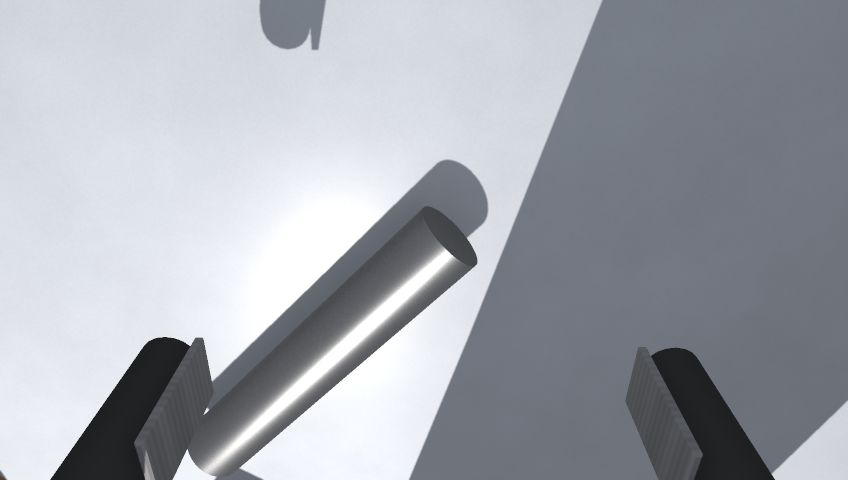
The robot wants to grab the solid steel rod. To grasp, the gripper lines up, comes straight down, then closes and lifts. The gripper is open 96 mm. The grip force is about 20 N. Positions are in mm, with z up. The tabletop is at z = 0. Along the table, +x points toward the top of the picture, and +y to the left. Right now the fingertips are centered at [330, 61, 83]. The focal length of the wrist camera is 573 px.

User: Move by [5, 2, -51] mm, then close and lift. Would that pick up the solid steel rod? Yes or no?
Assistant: No

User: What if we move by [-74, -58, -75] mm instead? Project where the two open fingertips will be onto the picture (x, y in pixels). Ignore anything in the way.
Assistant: [449, 385] and [687, 390]

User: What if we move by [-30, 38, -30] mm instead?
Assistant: [134, 375] and [455, 382]
